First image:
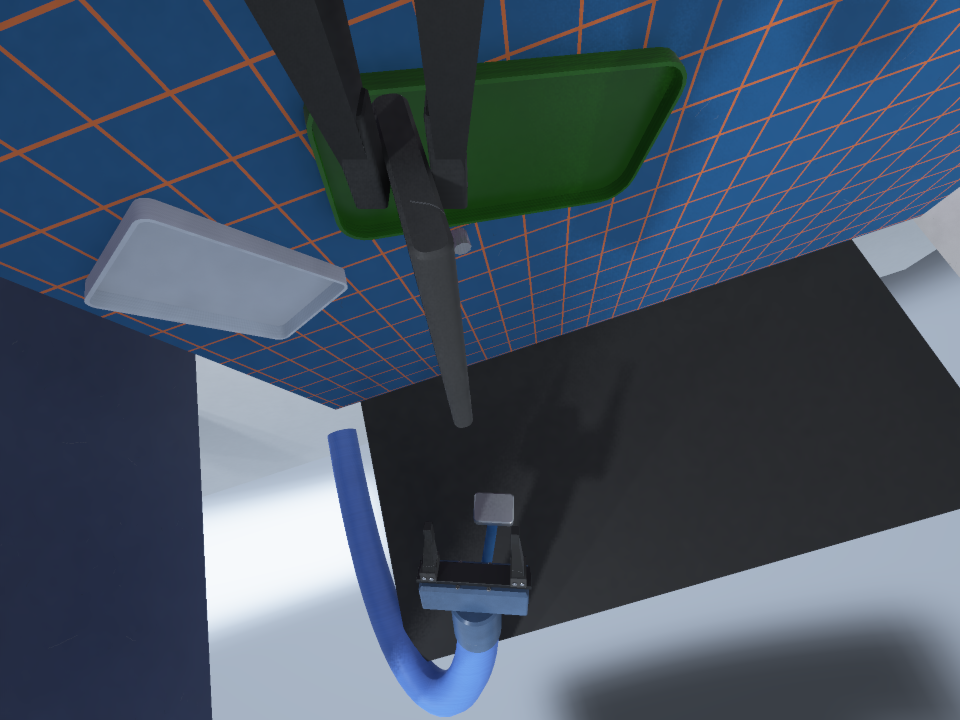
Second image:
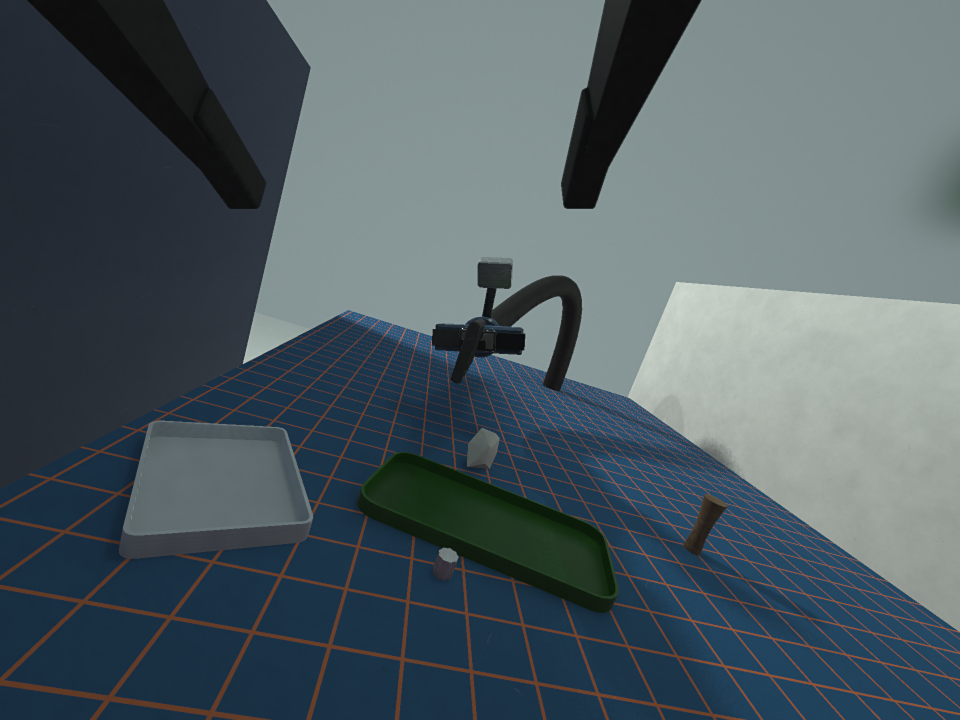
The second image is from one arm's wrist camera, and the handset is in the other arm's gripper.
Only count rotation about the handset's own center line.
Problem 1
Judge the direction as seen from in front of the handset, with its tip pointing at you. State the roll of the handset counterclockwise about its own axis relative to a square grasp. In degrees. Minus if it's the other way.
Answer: -16

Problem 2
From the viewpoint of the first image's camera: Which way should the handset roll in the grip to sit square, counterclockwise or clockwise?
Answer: clockwise
